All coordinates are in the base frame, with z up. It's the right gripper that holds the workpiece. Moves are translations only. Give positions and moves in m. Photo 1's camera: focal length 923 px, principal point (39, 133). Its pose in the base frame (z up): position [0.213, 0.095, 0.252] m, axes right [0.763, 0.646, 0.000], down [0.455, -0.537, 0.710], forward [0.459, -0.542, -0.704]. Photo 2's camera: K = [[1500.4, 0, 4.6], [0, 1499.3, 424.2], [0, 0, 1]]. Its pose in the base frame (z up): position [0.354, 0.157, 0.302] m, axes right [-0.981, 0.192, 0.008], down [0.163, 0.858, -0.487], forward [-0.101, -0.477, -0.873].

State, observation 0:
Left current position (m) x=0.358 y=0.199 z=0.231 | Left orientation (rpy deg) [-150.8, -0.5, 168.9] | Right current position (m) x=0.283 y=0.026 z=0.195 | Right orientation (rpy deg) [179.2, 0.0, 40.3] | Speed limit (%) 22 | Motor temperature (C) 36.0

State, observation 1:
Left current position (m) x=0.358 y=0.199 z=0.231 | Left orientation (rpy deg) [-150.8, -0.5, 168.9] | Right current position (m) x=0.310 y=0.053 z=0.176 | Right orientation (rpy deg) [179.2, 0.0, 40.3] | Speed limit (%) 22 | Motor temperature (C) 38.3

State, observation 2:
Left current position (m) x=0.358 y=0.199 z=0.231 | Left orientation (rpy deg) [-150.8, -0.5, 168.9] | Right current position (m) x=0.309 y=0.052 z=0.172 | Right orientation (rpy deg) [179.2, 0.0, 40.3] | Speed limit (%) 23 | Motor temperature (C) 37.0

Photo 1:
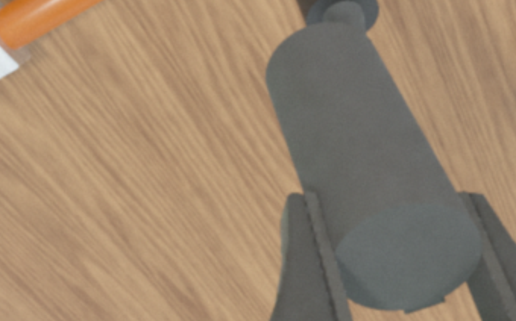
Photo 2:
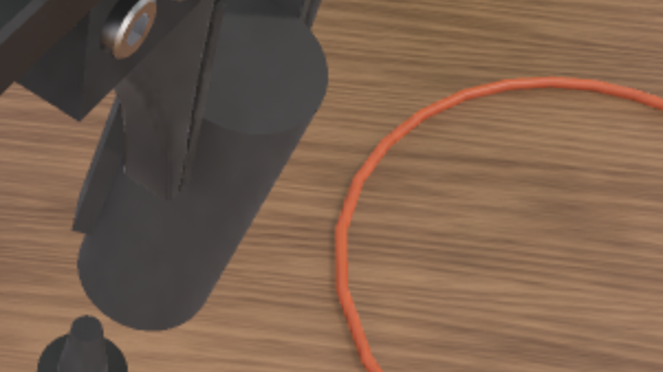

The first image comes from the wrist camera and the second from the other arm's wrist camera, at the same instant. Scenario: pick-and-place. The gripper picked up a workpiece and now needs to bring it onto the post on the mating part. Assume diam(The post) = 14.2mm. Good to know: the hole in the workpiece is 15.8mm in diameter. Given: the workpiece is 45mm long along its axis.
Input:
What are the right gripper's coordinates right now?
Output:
x=0.309 y=0.052 z=0.172

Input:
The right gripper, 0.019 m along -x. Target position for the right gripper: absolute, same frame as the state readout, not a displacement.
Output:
x=0.290 y=0.052 z=0.172

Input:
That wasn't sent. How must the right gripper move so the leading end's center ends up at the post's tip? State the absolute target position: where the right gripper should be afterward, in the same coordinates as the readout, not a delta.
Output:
x=0.317 y=0.055 z=0.165
